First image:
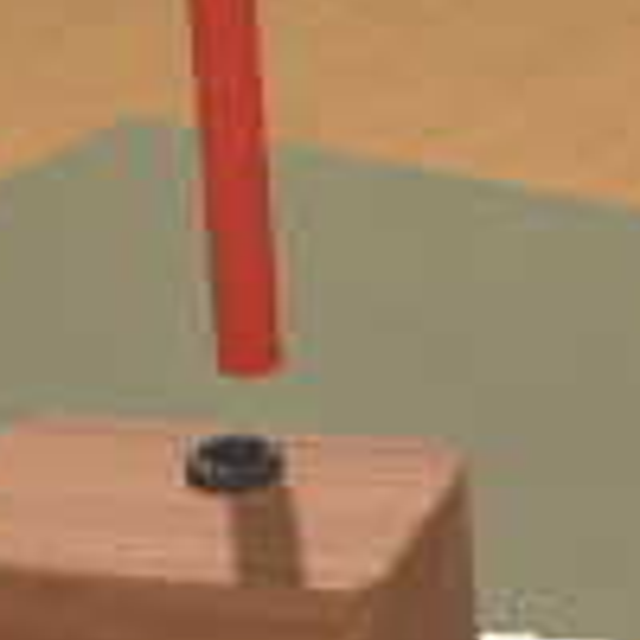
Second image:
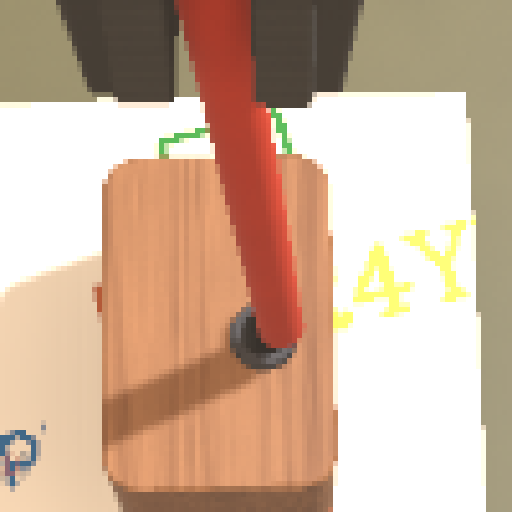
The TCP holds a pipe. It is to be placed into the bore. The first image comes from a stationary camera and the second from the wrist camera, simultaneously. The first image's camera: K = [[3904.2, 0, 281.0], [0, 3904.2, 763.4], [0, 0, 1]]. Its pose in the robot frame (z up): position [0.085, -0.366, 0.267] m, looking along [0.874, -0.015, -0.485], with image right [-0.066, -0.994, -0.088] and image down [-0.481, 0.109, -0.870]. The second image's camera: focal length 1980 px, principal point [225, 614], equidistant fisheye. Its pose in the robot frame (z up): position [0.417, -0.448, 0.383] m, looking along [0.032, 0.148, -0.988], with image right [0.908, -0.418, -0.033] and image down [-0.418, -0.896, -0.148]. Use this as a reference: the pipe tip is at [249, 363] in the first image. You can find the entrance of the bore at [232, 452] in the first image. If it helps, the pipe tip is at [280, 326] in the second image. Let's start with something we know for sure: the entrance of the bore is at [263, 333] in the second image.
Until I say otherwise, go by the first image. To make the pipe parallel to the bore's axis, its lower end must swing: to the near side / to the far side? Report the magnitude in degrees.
Near side, 3.3°
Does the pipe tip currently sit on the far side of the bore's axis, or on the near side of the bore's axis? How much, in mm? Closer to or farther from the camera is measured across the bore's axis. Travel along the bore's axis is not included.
Far side, 1.7 mm
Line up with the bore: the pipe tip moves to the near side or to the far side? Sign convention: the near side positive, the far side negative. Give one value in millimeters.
1.7
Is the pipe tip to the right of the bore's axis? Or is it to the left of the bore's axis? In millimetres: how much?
Right, 2.6 mm
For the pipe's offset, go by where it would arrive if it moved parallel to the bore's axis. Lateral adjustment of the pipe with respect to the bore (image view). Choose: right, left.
Left
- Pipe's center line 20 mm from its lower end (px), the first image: [235, 181]
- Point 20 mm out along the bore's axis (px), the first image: [214, 270]
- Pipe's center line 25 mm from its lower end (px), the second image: [271, 279]
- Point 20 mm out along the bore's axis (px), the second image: [261, 292]
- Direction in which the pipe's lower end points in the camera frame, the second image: [0.08, 0.11, 0.99]
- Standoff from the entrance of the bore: 8.9 mm
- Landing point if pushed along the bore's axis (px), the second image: [280, 344]
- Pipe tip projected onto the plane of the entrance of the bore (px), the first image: [257, 443]
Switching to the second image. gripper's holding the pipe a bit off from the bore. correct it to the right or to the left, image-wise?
to the left
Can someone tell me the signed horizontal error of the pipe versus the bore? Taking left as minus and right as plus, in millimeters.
+2.5 mm
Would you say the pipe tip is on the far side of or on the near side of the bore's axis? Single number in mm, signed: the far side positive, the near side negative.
-1.8
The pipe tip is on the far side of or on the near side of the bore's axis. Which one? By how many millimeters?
Near side, 1.8 mm
